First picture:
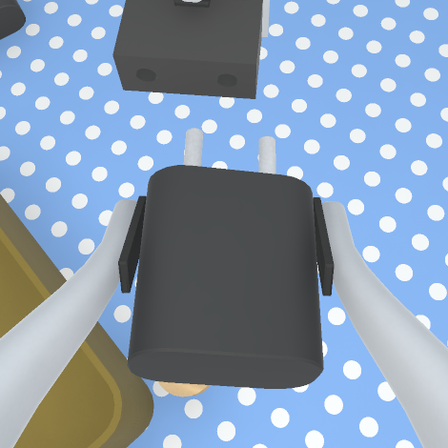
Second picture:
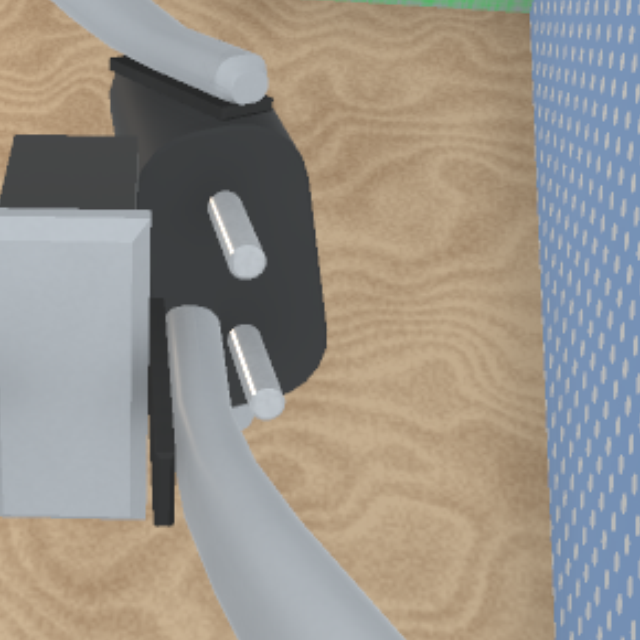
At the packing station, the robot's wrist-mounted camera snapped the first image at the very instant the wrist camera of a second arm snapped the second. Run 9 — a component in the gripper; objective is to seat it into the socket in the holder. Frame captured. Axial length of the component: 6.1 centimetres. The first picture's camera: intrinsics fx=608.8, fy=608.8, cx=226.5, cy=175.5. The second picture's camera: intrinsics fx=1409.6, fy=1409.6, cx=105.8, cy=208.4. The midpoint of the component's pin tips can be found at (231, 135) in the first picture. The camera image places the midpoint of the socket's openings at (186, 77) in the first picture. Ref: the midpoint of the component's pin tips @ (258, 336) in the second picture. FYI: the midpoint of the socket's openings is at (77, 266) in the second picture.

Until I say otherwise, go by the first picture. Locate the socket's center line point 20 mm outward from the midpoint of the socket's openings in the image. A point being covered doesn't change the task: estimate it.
(174, 152)

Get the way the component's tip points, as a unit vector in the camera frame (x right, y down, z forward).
[0.02, -0.83, 0.56]

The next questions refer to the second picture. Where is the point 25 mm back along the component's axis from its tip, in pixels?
(225, 250)

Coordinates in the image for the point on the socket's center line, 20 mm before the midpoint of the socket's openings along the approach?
(85, 189)

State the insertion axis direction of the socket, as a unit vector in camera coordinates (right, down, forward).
[-0.03, 0.45, -0.89]

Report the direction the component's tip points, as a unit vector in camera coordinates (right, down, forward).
[0.07, 0.37, -0.92]

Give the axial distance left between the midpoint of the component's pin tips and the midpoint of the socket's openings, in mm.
2.0

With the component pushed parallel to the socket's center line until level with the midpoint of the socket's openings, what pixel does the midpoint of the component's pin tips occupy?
(259, 346)

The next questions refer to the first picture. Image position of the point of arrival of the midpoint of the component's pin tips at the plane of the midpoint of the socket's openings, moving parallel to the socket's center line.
(231, 129)

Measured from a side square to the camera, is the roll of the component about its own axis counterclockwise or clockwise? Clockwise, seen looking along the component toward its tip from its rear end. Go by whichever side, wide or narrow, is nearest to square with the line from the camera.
clockwise

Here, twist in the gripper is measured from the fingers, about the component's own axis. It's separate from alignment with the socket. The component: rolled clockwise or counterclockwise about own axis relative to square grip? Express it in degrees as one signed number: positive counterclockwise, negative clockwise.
-9

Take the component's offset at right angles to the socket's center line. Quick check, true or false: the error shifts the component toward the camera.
False

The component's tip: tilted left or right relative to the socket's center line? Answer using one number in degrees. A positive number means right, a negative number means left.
-4

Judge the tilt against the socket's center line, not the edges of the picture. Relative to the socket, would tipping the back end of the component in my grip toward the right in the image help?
No

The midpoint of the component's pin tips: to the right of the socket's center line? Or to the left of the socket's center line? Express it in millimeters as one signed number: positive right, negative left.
+12.8

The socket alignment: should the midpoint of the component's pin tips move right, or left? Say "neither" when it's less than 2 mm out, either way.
left

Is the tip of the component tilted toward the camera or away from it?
away

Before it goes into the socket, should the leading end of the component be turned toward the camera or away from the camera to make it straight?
toward

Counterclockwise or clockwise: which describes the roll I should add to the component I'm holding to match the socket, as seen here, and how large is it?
Counterclockwise, 9°.

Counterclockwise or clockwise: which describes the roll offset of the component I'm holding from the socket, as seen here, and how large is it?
Clockwise, 9°.

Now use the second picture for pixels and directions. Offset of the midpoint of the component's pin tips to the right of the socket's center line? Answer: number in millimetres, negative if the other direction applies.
+20.7

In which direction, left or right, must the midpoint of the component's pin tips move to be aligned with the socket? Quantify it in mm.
20.7 mm left

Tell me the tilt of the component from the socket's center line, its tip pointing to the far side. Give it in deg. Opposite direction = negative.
-4

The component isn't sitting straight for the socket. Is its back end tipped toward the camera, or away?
Away
